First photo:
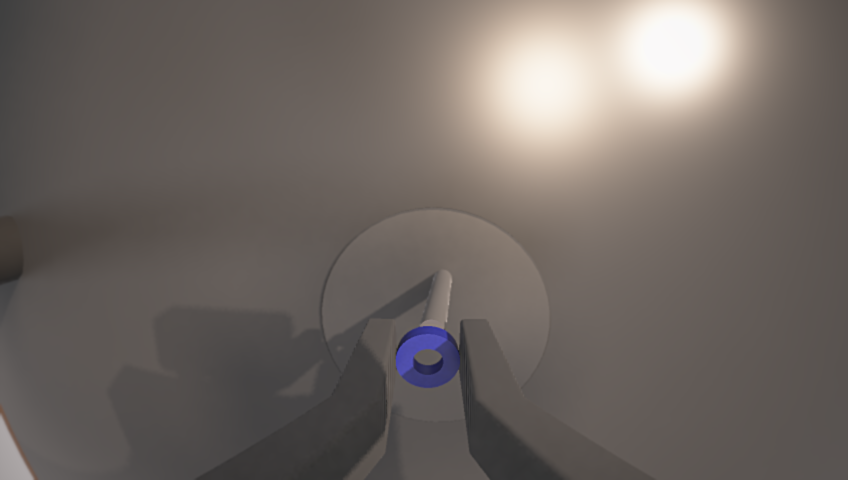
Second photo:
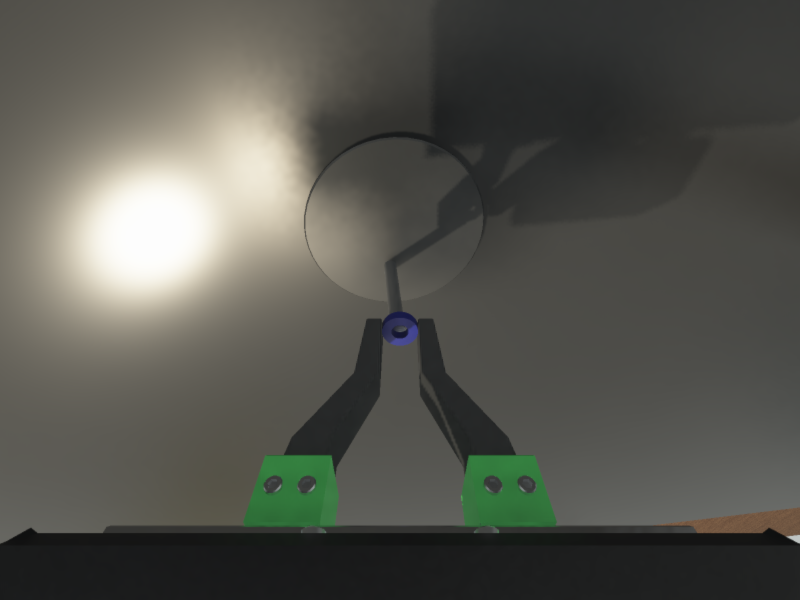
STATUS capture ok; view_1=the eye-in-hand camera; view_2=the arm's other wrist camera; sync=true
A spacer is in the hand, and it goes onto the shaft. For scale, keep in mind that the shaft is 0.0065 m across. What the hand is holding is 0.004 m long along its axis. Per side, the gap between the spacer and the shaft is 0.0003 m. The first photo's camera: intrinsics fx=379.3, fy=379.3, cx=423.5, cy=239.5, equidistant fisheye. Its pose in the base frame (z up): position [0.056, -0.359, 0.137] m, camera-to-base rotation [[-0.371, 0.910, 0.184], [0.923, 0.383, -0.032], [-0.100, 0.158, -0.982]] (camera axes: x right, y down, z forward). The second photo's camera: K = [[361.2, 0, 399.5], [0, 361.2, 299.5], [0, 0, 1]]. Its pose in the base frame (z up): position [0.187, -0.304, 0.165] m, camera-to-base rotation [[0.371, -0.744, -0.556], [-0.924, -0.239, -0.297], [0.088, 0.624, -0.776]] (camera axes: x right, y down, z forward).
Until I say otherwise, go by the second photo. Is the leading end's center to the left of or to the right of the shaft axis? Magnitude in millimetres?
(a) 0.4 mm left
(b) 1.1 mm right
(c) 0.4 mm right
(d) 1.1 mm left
b
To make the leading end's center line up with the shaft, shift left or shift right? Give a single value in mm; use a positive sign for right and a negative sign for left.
-1.1
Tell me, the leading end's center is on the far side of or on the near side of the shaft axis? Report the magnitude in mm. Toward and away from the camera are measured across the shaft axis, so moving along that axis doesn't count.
4.5 mm to the near side
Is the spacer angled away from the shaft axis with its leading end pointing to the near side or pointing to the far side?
Far side
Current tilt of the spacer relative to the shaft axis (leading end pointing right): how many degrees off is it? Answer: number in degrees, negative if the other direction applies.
5
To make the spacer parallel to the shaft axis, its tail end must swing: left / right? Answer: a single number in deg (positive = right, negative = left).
5
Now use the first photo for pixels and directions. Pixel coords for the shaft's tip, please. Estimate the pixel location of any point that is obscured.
(431, 332)
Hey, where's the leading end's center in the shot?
(427, 352)
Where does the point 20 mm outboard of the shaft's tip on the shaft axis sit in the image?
(423, 373)
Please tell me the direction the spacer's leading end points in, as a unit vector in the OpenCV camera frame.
[0.01, -0.23, 0.97]
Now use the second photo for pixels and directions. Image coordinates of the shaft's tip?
(397, 330)
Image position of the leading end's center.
(400, 325)
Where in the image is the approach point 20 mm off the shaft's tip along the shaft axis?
(402, 366)
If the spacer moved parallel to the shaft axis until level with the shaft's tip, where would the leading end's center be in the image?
(399, 322)
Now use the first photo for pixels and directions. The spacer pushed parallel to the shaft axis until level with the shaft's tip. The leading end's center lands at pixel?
(428, 349)
